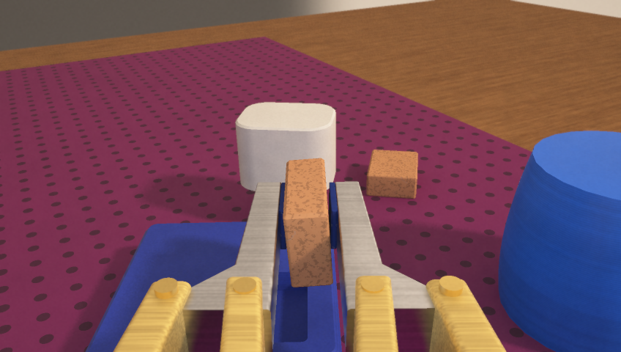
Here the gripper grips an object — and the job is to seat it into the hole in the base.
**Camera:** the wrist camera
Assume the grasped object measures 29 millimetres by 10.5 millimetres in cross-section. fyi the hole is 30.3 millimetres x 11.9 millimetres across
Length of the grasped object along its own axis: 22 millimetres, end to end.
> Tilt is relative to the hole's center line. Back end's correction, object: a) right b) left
a
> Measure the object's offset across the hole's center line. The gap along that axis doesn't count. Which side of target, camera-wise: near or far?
Far.
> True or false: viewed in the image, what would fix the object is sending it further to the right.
False
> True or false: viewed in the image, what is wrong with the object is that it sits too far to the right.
True
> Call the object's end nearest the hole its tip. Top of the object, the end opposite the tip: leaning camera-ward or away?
Camera-ward
